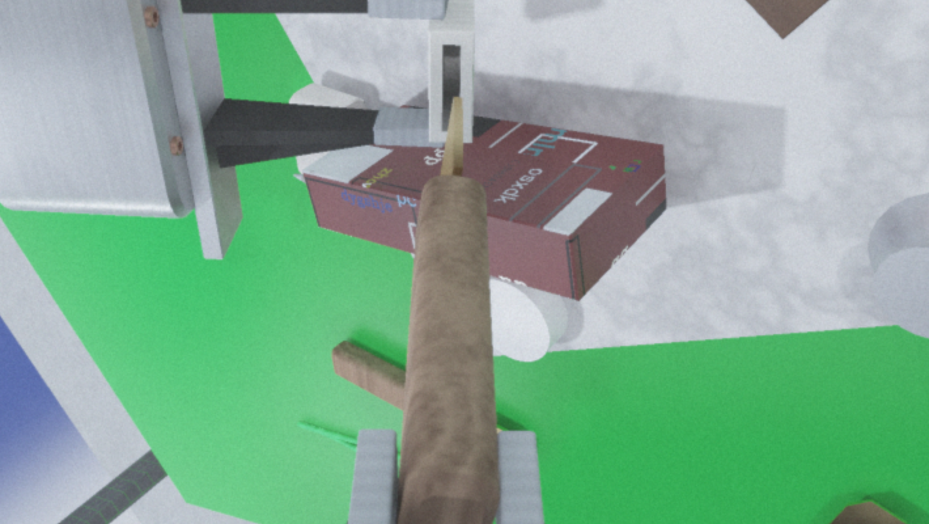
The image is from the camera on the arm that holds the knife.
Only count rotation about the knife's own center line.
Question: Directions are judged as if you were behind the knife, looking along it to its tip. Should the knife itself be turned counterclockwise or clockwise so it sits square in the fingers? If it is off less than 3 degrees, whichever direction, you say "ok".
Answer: counterclockwise
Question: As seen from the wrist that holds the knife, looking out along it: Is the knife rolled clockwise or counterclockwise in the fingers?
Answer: clockwise
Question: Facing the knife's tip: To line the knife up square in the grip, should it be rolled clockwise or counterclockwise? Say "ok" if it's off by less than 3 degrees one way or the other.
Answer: clockwise
